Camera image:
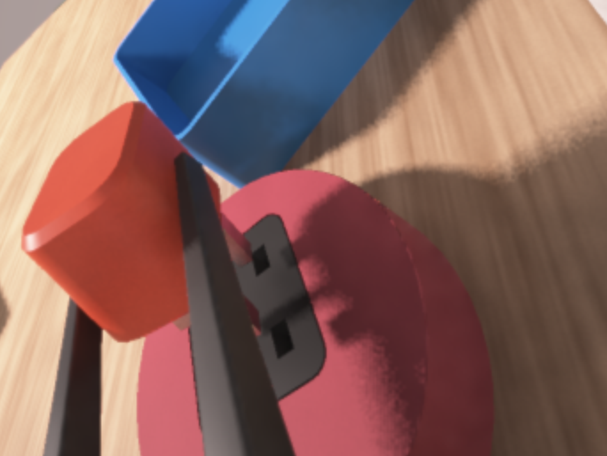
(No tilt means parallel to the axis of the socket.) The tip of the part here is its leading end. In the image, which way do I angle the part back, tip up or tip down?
Tip up

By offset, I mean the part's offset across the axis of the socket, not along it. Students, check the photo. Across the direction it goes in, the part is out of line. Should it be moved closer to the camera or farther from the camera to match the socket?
Farther

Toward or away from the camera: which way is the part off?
Toward the camera

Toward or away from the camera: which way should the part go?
Away from the camera

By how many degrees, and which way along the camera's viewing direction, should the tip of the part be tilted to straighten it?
2° away from the camera

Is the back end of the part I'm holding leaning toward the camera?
No.

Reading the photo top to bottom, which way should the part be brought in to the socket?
Toward the top
